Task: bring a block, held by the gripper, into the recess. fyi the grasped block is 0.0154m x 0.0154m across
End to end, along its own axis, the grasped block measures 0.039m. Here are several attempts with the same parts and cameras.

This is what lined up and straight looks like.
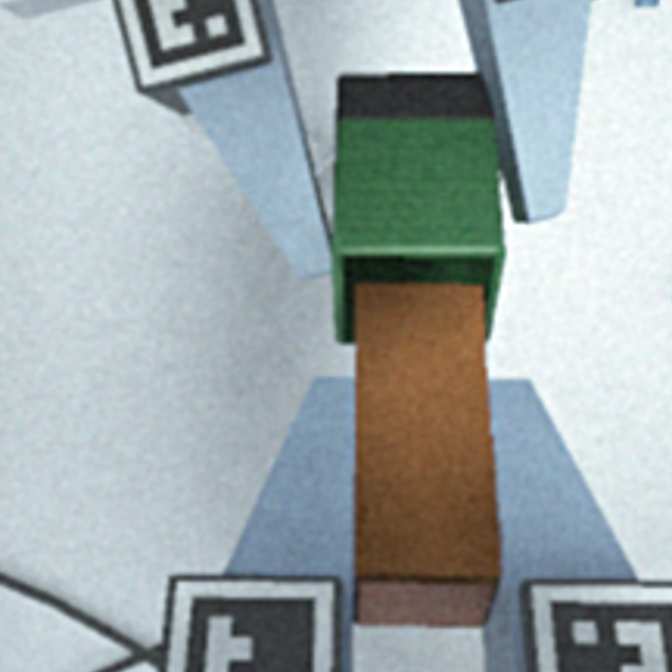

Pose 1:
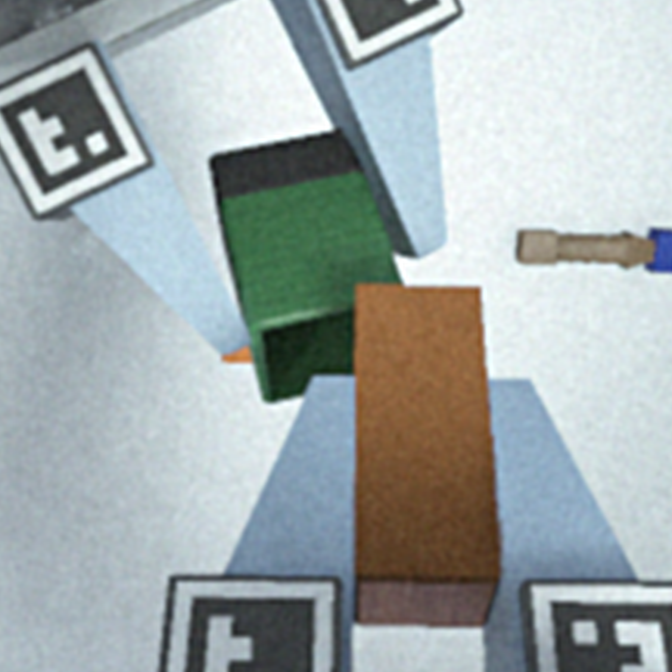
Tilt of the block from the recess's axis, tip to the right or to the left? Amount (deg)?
15° right
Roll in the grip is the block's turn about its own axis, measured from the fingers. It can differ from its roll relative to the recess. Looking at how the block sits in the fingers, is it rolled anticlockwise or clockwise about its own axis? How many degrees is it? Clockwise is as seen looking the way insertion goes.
0°
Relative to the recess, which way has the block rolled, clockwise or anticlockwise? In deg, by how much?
0°

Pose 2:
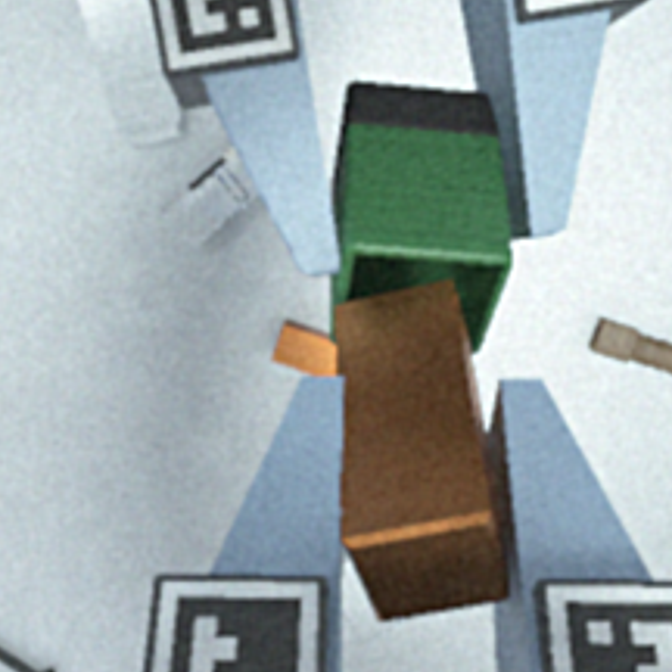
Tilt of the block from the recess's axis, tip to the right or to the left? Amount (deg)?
3° left
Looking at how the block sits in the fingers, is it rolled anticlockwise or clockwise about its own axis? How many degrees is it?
15° anticlockwise
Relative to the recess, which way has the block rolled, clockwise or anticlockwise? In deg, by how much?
22° anticlockwise

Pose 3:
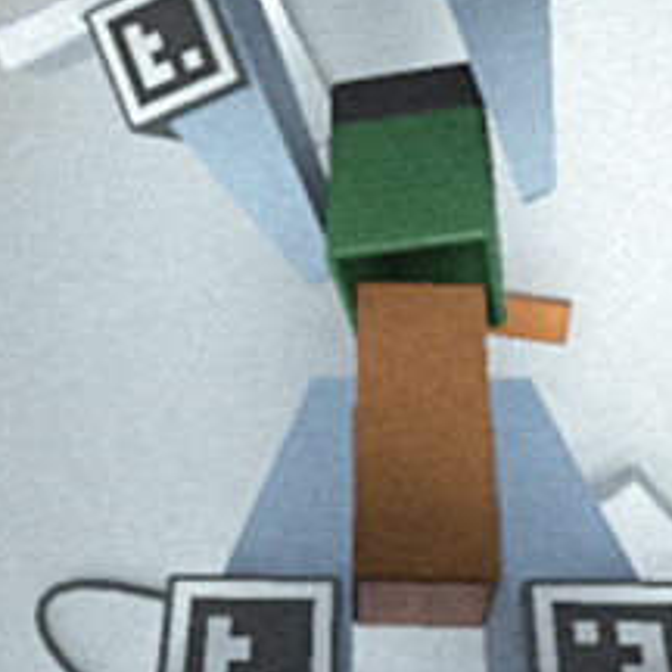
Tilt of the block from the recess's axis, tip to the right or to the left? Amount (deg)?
1° right
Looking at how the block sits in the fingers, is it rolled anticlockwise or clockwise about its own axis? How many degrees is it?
0°
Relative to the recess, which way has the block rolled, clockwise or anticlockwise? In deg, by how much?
12° clockwise

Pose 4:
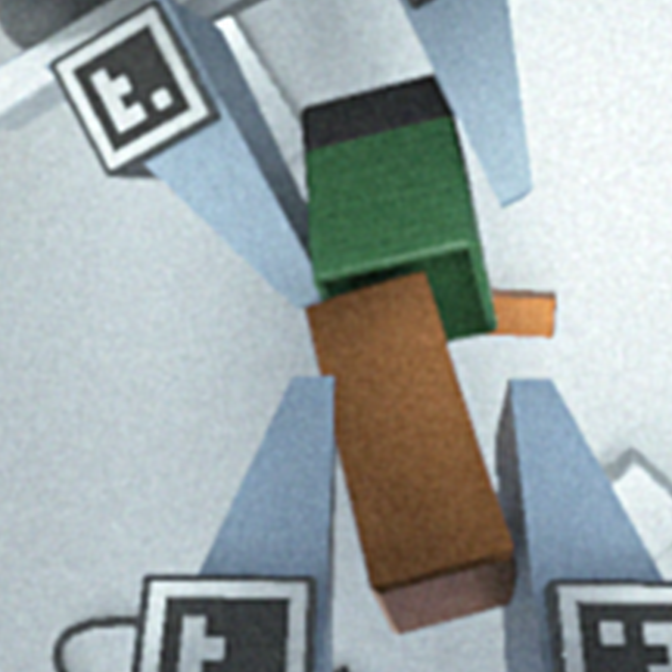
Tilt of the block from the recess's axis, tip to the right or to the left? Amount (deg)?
8° left
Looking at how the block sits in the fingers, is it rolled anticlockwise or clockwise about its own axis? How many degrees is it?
11° anticlockwise
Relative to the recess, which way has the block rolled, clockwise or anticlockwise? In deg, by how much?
4° clockwise

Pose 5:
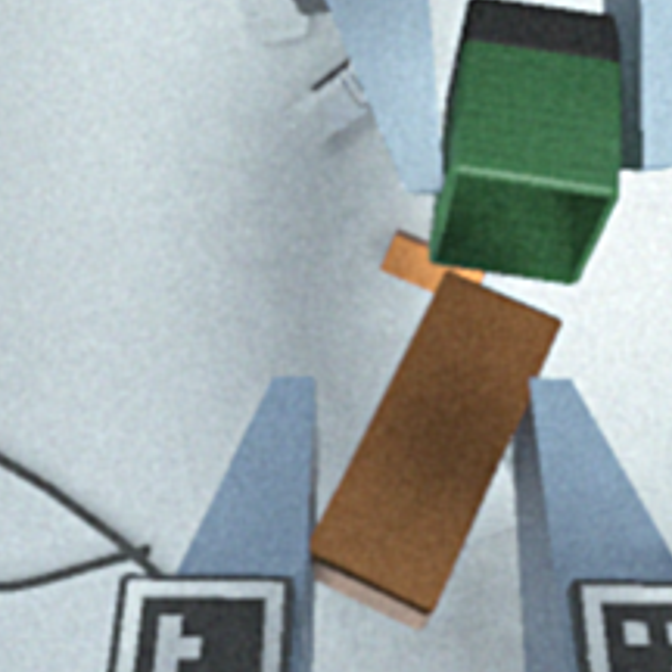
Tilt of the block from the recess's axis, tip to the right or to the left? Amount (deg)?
19° right
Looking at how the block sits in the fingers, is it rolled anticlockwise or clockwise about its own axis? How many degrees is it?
1° clockwise
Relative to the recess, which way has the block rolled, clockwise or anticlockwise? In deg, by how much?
2° anticlockwise

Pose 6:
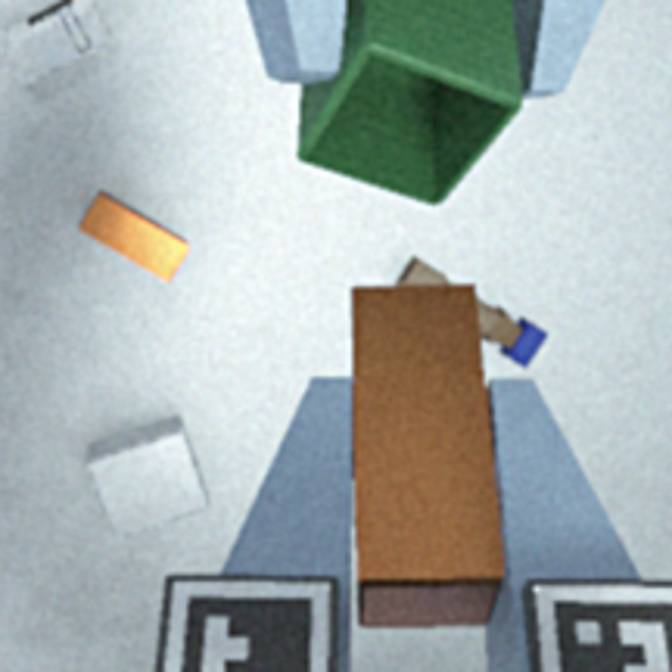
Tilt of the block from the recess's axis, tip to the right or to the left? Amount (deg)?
2° left
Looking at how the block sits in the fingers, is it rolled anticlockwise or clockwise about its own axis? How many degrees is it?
0°
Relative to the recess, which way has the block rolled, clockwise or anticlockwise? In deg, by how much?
26° anticlockwise

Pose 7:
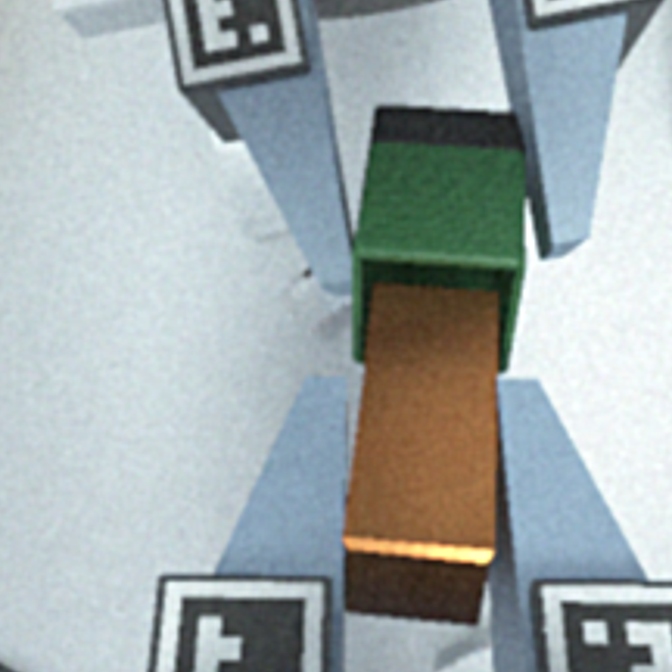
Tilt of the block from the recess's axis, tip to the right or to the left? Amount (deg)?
0°
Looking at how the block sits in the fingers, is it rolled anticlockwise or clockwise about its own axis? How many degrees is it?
0°
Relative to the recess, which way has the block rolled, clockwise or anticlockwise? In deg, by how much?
0°
